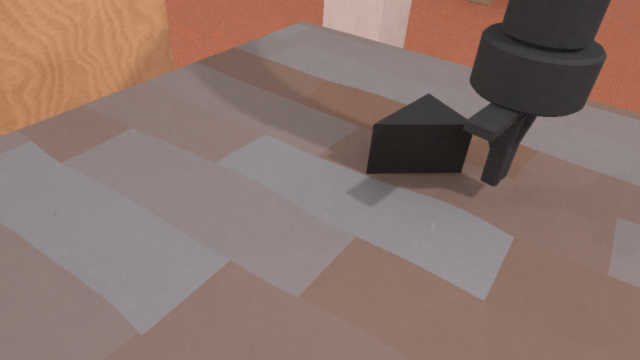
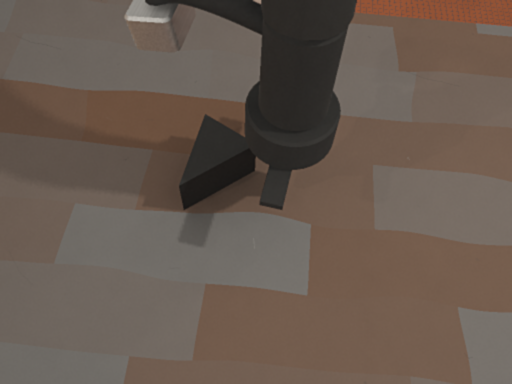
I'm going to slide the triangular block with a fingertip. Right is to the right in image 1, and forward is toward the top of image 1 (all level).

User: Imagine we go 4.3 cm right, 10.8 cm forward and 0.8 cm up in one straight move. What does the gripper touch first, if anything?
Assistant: Nothing
